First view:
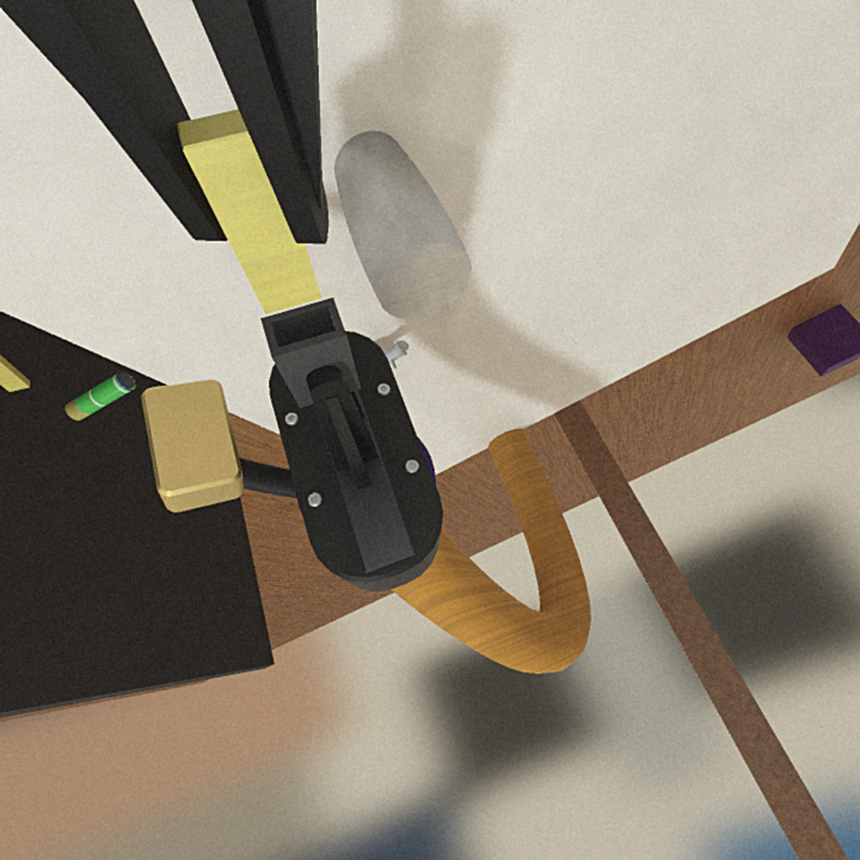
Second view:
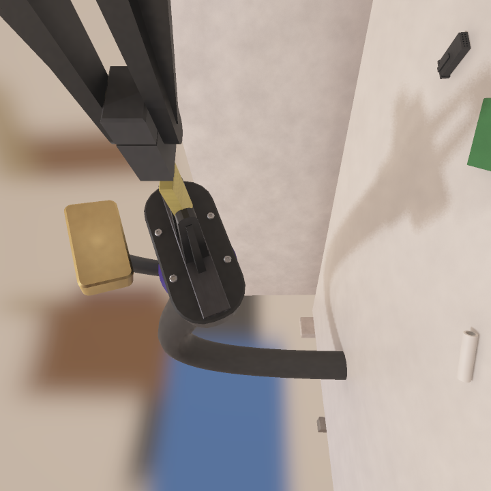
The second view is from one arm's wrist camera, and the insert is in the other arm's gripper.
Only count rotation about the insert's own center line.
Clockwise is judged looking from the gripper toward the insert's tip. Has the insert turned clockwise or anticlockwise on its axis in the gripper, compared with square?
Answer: Anticlockwise
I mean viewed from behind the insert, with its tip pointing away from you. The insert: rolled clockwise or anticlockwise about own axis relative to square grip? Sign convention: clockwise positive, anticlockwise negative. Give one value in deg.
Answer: -21
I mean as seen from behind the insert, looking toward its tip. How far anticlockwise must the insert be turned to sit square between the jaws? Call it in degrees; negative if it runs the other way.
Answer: -21
